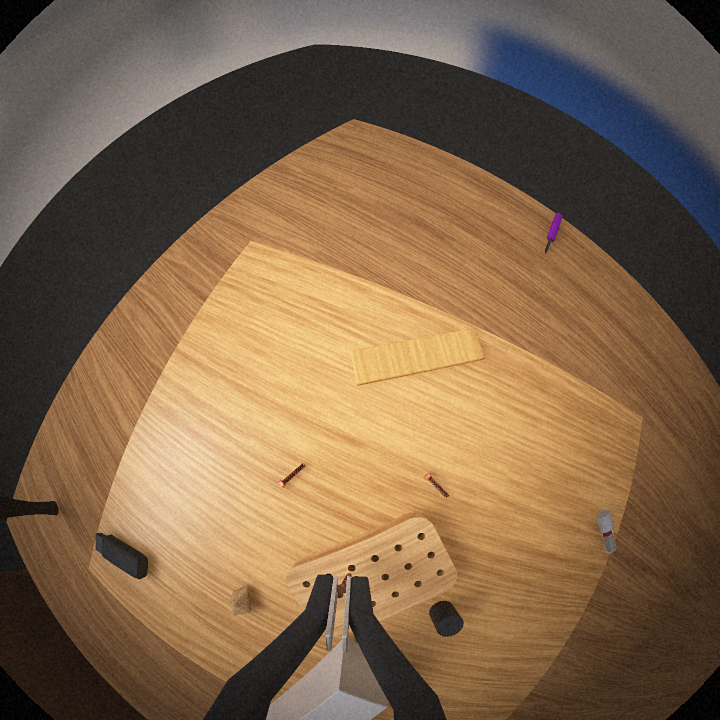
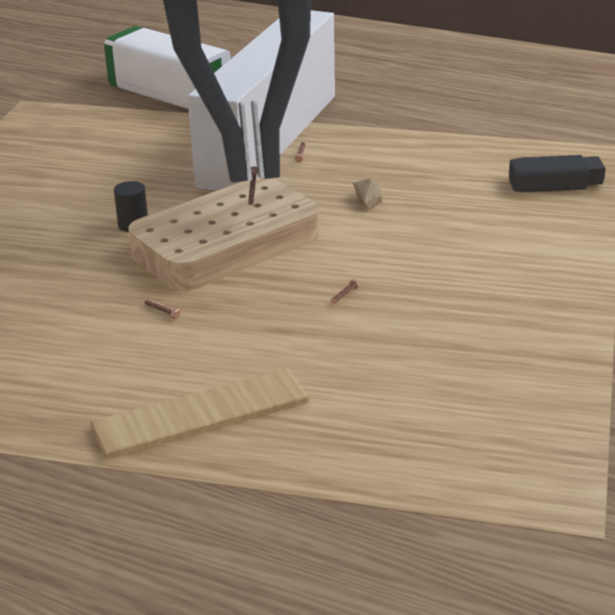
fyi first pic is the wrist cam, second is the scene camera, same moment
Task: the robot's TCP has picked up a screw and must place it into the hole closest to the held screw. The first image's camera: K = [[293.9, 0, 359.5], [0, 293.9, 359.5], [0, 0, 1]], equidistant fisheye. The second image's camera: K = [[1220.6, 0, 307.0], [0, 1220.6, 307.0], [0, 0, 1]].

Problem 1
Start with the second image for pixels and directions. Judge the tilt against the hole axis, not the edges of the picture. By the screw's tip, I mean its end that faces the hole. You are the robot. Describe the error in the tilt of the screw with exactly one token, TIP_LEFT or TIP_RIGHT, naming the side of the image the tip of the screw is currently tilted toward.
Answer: TIP_LEFT
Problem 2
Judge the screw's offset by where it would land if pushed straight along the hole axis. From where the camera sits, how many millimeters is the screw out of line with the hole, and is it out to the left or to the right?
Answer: 0.9 mm, to the right
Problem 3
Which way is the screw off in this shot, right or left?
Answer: It's off to the right.
